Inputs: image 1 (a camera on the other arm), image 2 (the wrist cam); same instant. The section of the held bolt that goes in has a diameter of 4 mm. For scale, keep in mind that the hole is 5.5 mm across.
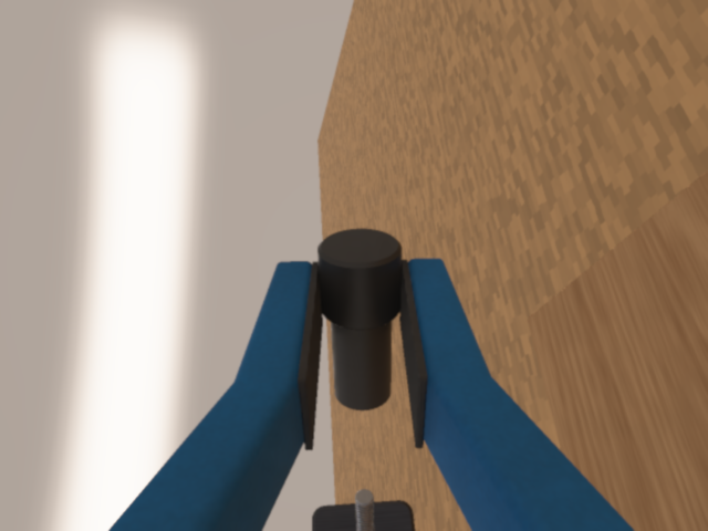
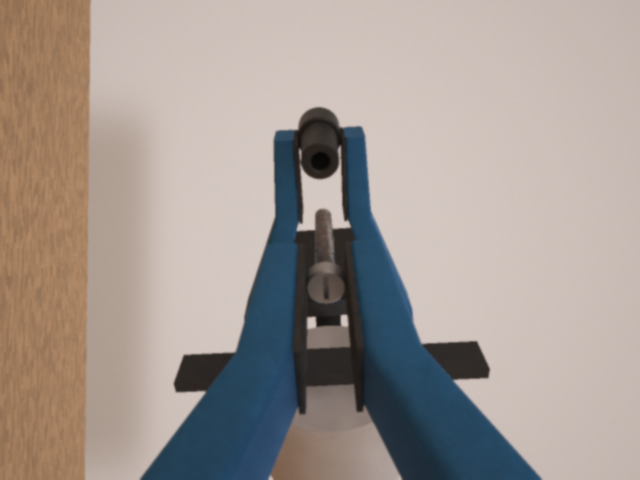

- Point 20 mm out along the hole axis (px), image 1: x=364, y=464
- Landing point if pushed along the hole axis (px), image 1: x=362, y=403
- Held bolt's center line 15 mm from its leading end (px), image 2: x=324, y=249
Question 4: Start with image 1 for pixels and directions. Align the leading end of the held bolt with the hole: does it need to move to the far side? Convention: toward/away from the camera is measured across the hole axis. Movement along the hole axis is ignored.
Yes
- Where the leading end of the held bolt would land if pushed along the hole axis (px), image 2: x=321, y=172
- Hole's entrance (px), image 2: x=320, y=161
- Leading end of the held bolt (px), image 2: x=323, y=215
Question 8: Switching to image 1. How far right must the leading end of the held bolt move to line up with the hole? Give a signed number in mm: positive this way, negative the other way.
0
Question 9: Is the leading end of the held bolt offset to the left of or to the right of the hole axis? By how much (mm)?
0 mm
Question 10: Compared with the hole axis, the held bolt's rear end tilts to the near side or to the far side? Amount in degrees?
0 degrees
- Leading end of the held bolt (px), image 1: x=364, y=496
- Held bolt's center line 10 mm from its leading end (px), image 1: x=365, y=526
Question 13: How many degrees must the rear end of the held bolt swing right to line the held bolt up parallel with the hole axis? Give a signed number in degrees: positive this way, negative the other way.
0
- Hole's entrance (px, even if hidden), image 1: x=362, y=391
